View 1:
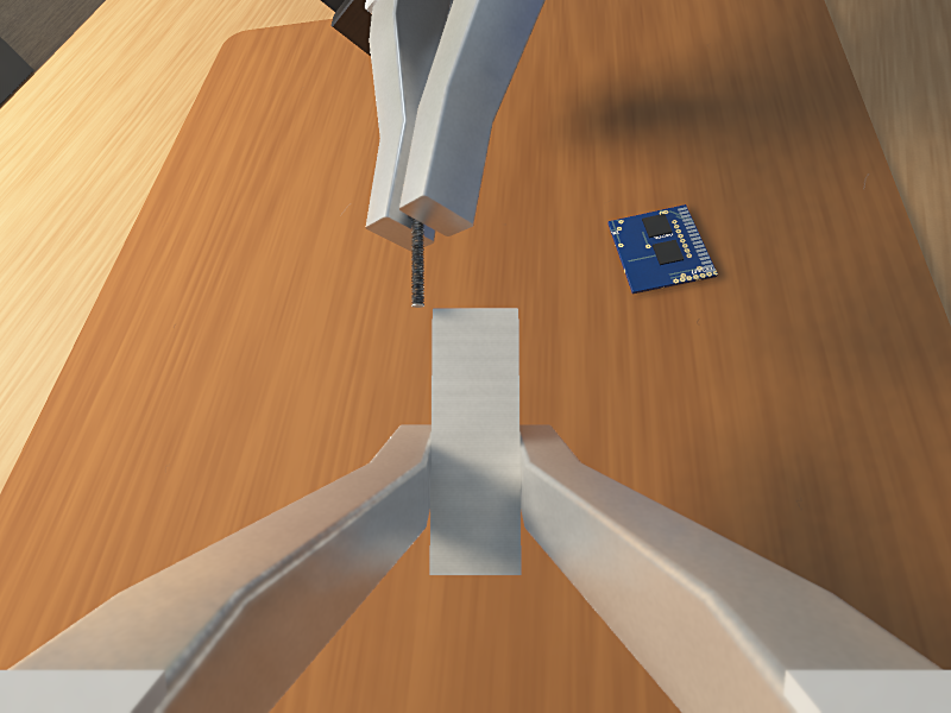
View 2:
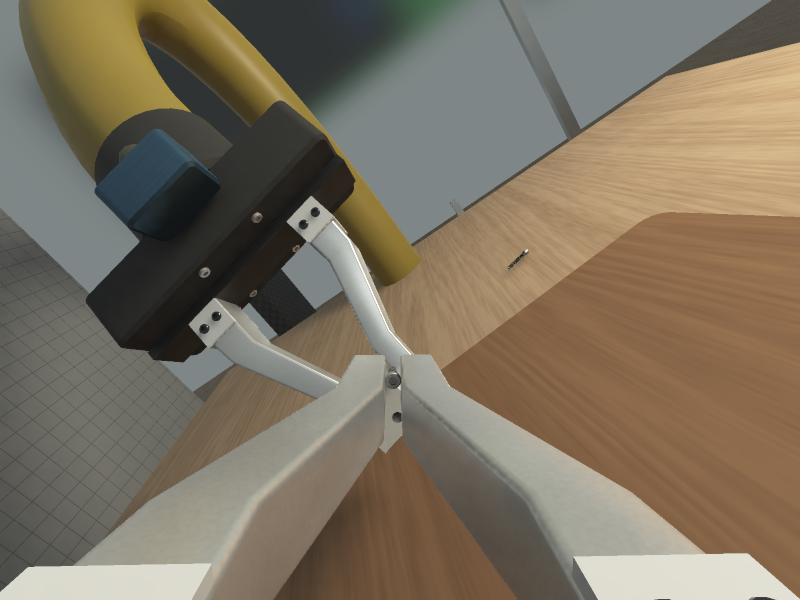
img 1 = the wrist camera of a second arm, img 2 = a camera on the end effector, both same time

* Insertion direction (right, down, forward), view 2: [-0.01, 0.04, 1.00]
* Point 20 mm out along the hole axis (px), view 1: (466, 241)
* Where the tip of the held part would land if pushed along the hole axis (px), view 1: (417, 307)
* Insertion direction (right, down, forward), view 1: [0.00, 0.99, -0.11]
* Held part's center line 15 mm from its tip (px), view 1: (417, 242)
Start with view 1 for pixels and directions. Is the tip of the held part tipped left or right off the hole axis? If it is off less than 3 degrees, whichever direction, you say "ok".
ok
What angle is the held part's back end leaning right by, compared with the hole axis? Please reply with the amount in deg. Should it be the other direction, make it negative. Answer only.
-1
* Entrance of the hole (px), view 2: (397, 417)
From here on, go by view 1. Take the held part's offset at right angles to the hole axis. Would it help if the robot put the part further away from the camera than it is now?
Yes
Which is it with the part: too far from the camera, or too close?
Too close to the camera, 12 mm.
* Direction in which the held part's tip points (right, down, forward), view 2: [-0.02, 0.05, 1.00]
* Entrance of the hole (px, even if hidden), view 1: (466, 317)
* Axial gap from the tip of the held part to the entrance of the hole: 0 mm
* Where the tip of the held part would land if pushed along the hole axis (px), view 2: (392, 370)
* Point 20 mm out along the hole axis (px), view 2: (397, 434)
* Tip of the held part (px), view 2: (392, 370)
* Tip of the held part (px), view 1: (418, 306)
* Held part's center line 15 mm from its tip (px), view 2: (392, 376)
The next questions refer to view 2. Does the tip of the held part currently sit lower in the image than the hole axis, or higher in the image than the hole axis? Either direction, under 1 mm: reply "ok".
Higher
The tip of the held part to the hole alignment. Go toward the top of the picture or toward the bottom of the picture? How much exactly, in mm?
16 mm down
